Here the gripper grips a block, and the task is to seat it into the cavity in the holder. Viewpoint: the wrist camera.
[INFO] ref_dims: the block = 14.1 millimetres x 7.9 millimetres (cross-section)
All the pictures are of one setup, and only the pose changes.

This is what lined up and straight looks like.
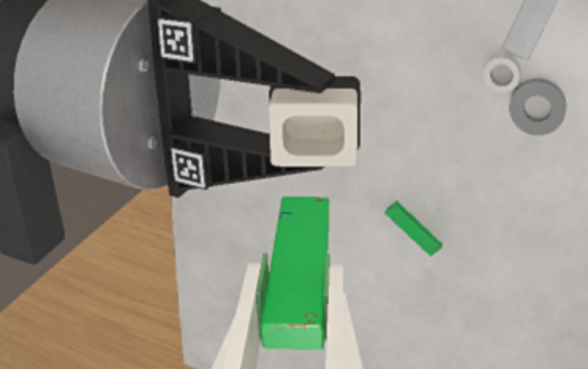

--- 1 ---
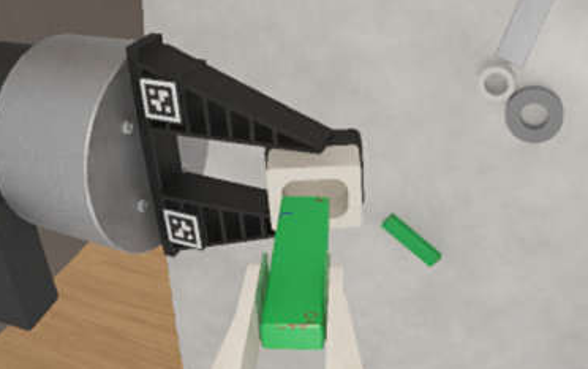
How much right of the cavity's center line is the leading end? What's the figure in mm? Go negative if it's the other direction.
-3.0
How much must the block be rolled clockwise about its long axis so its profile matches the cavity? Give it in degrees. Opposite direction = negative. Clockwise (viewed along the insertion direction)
-2.2
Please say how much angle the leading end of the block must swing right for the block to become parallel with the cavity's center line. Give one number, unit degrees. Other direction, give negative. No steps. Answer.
-2.7
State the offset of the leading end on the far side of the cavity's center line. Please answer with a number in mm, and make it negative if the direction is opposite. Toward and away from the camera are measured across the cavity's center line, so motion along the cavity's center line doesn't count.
-12.8
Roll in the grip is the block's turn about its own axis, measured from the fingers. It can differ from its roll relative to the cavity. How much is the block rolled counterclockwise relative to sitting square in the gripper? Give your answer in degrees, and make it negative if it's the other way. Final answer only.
0.0
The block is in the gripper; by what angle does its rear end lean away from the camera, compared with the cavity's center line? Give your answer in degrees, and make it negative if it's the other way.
-1.5

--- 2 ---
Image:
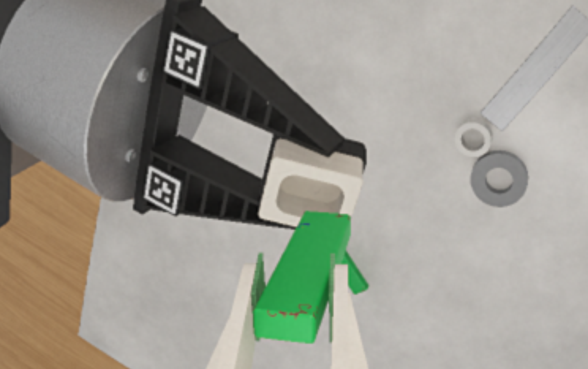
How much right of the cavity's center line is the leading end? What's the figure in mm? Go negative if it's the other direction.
+6.0
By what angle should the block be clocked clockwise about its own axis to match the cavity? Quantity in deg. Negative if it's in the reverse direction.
+15.1
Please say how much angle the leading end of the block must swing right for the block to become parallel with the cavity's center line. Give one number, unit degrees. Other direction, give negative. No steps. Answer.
-9.0
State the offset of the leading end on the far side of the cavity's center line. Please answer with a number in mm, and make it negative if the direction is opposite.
-8.6
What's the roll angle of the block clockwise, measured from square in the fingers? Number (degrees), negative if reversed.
+0.6
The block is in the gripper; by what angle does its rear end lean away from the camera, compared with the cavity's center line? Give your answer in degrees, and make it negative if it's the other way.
-8.1

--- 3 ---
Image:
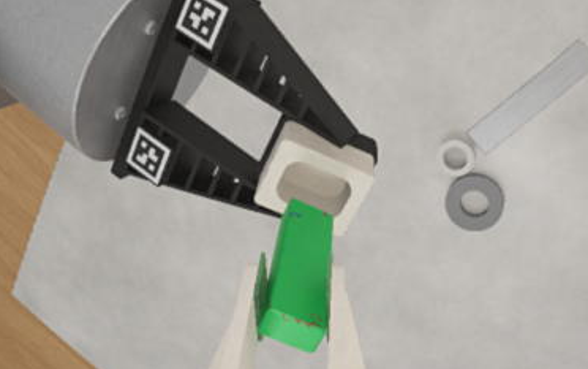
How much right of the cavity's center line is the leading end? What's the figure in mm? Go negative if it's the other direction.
-0.8
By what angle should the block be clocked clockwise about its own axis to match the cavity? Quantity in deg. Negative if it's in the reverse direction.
-0.5
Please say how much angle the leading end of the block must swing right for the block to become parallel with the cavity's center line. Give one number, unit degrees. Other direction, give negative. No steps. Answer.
-0.9
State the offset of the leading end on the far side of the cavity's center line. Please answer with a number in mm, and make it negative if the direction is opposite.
+2.1
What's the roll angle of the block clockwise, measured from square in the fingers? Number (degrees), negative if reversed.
+25.6
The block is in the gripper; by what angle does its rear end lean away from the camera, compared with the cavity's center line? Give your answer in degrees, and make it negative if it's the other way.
-4.7

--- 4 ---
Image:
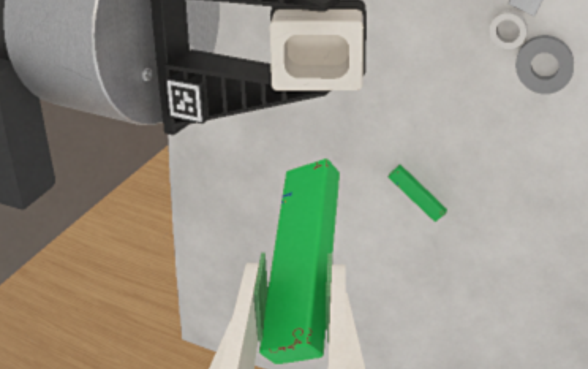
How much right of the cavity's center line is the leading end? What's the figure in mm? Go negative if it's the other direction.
+2.7
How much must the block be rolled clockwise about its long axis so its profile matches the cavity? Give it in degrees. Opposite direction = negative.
+29.1
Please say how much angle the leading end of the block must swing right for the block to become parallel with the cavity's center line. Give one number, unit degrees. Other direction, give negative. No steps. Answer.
-1.0
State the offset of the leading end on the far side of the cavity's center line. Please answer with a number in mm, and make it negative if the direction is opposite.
+16.3
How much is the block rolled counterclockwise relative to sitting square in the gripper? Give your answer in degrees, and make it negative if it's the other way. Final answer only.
+29.7
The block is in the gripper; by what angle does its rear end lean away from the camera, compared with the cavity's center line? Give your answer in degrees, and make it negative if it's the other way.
+20.9

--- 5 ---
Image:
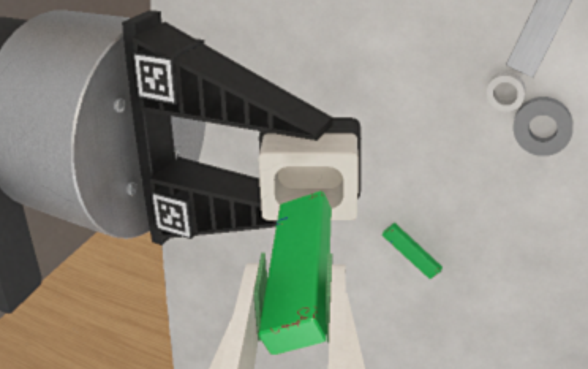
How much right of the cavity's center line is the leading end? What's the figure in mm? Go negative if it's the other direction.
-0.5
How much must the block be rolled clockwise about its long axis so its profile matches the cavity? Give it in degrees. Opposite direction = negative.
+21.3
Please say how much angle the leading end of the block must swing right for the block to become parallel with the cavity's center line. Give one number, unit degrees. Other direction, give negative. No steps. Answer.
-0.7
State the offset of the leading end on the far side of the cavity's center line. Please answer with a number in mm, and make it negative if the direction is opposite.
-3.6
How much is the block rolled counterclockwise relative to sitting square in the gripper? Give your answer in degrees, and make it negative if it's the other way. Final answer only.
+21.3
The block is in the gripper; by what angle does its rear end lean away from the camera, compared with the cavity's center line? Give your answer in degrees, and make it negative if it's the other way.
-0.1

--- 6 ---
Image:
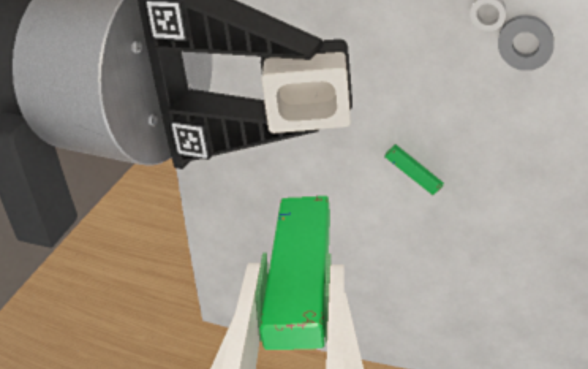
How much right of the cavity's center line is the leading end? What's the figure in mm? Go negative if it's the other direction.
+0.3
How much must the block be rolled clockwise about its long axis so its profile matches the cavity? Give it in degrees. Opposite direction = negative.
+0.1
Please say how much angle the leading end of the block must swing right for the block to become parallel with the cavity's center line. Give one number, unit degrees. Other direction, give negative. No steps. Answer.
-2.7
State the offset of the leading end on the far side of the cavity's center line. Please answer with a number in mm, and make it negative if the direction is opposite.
+2.1
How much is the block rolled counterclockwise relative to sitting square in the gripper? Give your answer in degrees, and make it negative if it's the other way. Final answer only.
+4.5
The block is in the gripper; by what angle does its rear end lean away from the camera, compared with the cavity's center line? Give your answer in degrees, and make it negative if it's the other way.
-5.0

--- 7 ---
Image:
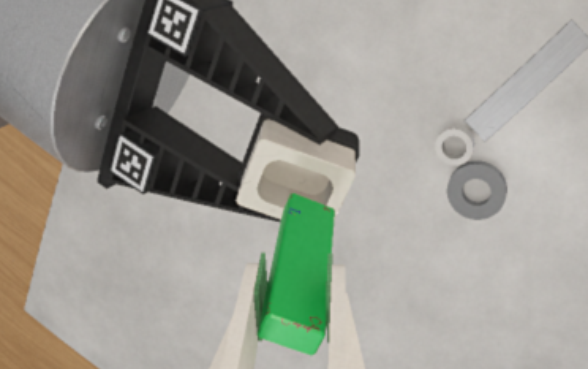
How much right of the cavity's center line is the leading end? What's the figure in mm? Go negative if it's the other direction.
+4.9
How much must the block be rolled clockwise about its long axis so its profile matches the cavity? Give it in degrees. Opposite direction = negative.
-1.2
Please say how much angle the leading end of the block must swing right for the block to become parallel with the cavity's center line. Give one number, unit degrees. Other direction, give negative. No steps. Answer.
-1.7
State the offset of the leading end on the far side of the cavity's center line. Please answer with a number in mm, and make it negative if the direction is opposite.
+1.3
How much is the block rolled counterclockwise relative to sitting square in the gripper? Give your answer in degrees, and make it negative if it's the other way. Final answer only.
-22.8
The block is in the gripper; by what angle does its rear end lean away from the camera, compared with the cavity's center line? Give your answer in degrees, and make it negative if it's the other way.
-1.7
